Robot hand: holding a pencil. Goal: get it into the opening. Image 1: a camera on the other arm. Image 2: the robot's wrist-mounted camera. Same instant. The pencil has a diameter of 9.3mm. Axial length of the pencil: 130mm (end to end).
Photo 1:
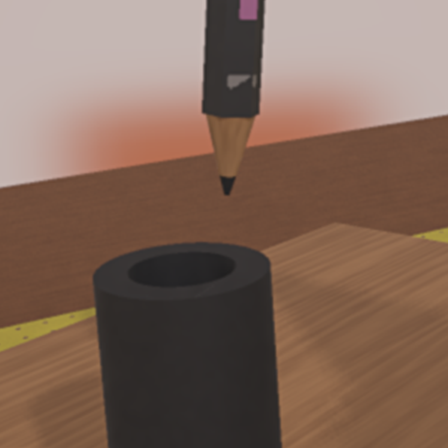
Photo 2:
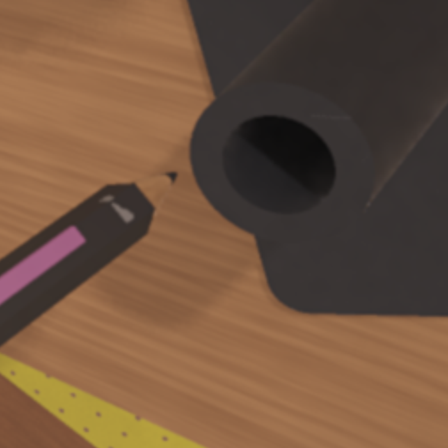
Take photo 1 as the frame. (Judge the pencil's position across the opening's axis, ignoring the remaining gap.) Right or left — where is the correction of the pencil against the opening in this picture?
Left
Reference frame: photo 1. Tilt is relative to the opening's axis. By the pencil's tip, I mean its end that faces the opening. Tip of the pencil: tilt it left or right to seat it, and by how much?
Right by 6°
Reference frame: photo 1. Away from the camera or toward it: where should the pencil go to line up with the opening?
Toward it
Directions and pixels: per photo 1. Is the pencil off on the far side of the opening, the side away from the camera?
Yes
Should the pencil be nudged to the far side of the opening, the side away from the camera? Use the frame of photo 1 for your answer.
No
